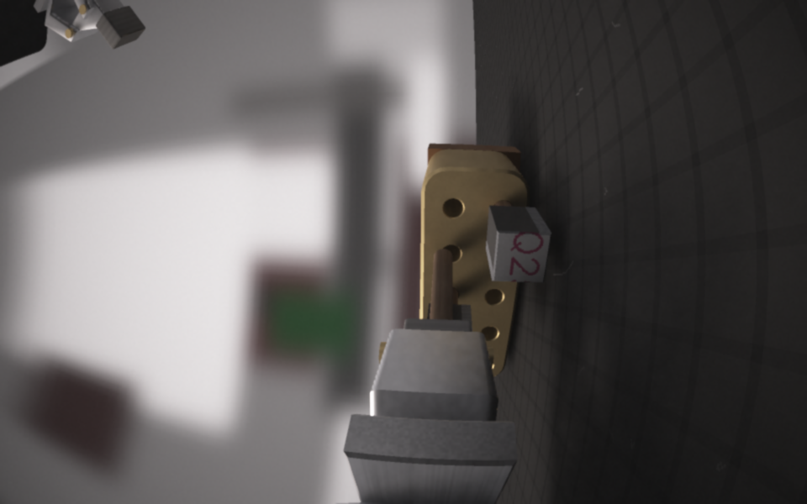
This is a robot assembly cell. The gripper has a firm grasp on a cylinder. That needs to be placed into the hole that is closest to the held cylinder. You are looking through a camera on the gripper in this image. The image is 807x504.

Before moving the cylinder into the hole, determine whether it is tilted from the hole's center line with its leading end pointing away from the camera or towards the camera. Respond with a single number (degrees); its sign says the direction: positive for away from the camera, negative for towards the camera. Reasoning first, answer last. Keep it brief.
Leading end at x=443, y=255
30 mm back along its center line: x=441, y=305
If it were straight, that would be at x=441, y=293
The difference has a component of 12.1 px away from the camera
At about 2.56 px/mm, that's 12.1 / 2.56 = 4.7 mm
Its rear end leans asin(4.7 / 30) = 9° that way, so its leading end points towards the camera
=> -9

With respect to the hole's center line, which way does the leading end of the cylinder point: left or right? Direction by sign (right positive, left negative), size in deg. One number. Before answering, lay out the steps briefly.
Leading end at x=443, y=255
30 mm back along its center line: x=441, y=305
If it were straight, that would be at x=441, y=293
The difference has a component of 1.0 px right
At about 3.0 px/mm, that's 1.0 / 3.0 = 0.3 mm
Its rear end leans asin(0.3 / 30) = 1° that way, so its leading end points left
=> -1

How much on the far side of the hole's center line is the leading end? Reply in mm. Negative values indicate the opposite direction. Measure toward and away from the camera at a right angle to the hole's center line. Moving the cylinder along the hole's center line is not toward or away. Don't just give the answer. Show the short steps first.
Leading end at x=443, y=255, hole at x=451, y=253
Gap along the axis ≈ 2.4 mm
Pushed straight in, it lands at x=443, y=253
Its miss has a component of 0.7 px towards the camera
Scale that way ≈ 2.25 px/mm
Offset = 0.7 / 2.25 = 0.3 mm
=> -0.3

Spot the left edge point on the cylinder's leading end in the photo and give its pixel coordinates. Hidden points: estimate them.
x=435, y=255

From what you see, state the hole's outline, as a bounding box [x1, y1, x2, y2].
[441, 245, 461, 262]
